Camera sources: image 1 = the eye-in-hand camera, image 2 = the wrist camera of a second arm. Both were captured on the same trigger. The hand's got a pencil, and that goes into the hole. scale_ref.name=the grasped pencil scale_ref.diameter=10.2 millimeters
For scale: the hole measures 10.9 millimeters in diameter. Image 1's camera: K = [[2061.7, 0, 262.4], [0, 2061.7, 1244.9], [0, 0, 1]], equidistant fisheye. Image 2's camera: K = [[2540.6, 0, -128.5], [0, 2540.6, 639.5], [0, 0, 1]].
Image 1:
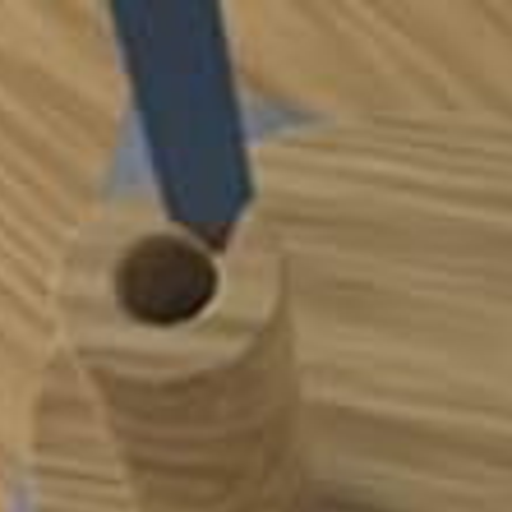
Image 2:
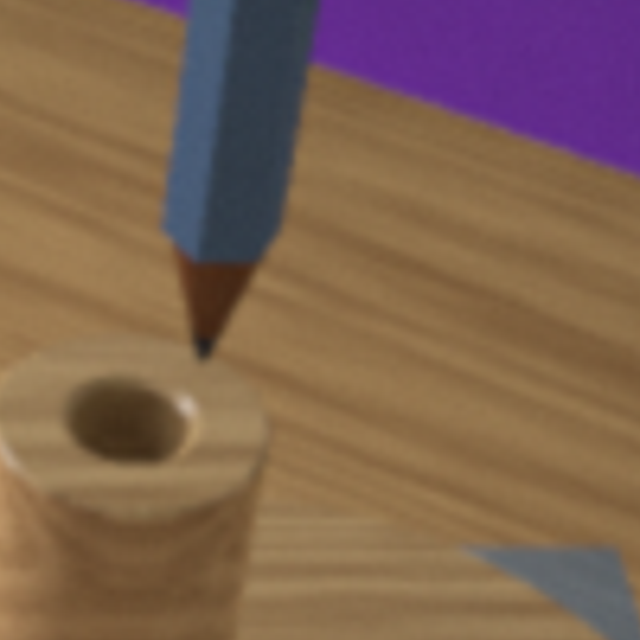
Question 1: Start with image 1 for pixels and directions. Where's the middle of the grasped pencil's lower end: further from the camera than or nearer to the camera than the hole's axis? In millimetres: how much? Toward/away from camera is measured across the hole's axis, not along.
1.4 mm nearer

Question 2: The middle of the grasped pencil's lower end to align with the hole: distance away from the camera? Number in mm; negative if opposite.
1.4

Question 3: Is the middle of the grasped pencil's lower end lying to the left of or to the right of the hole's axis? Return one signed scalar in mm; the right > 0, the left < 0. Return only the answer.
5.9

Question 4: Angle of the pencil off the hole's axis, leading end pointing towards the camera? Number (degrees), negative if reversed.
0

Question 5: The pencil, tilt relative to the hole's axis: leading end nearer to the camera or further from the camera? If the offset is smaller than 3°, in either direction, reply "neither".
neither

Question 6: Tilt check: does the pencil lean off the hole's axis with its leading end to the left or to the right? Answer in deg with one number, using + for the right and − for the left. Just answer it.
0
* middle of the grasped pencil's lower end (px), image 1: (218, 252)
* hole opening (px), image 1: (167, 279)
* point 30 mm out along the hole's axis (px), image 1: (128, 141)
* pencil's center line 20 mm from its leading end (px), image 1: (197, 159)
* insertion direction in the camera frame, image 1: [0.08, 0.01, 1.00]
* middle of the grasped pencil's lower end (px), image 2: (202, 359)
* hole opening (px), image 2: (130, 418)
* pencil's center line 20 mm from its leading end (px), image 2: (230, 169)
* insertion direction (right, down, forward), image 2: [-0.02, 0.71, 0.71]
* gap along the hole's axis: 5.8 mm
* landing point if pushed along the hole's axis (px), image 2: (194, 409)
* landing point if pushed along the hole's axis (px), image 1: (224, 277)
